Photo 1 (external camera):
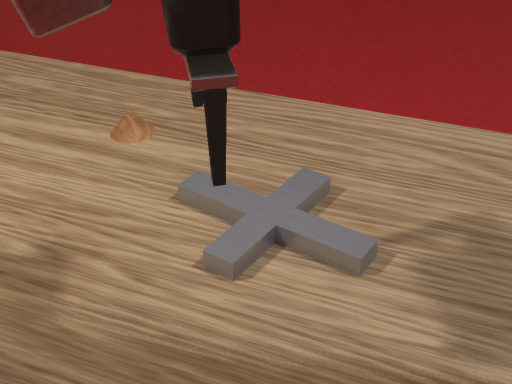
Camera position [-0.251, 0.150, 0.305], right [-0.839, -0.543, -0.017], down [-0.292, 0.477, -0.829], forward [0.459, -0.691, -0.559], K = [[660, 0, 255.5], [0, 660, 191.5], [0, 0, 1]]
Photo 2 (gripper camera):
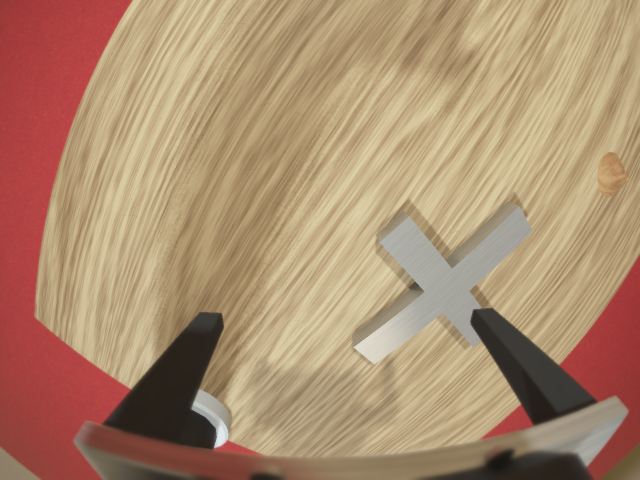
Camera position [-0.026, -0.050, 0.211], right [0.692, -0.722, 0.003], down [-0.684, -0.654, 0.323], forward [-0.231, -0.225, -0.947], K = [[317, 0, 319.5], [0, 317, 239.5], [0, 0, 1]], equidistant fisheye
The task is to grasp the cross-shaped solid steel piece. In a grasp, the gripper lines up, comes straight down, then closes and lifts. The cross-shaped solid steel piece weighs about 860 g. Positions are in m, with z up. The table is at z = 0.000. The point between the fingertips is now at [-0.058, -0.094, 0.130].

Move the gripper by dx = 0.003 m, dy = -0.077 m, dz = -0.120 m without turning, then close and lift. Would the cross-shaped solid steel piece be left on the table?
Yes.
